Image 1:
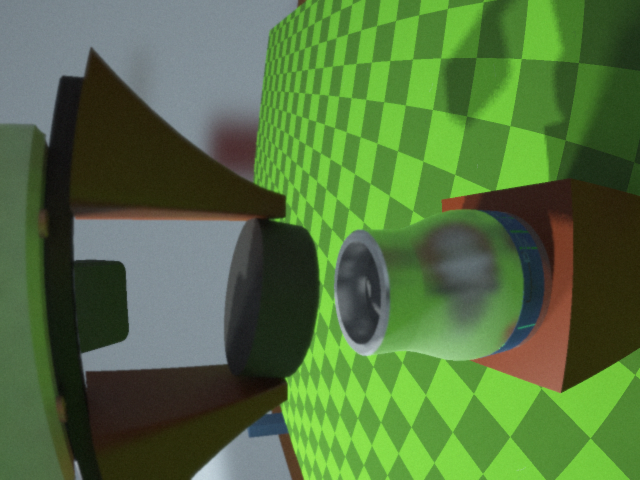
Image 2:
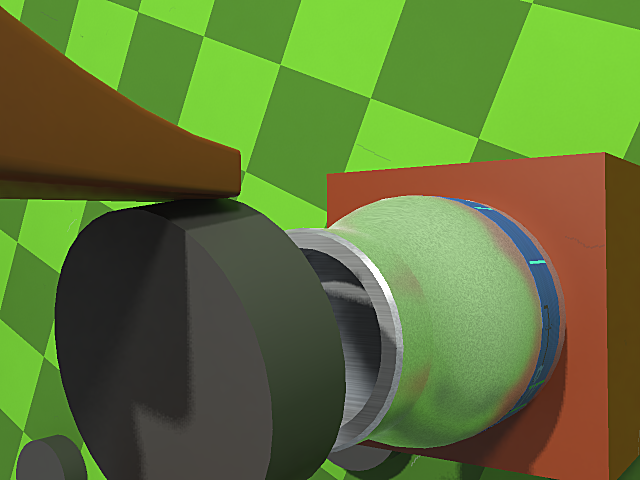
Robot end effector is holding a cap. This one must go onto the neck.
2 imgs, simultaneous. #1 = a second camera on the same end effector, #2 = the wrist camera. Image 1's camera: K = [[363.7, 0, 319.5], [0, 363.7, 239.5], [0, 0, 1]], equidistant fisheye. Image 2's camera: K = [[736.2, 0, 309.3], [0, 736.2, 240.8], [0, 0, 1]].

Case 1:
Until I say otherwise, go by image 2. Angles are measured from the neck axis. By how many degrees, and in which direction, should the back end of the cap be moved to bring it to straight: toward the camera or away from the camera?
7°, toward the camera
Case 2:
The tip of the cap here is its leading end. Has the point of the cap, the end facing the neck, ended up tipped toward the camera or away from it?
Toward the camera
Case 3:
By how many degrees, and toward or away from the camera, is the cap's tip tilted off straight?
7 degrees, toward the camera.
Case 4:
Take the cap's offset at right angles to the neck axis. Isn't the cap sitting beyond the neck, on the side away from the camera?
No
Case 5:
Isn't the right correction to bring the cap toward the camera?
No
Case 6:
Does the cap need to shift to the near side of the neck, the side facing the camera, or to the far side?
far
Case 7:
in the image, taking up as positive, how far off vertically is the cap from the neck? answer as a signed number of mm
+1.1 mm
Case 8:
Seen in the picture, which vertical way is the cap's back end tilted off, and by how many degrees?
Down, 8°
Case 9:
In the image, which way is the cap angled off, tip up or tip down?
Tip up
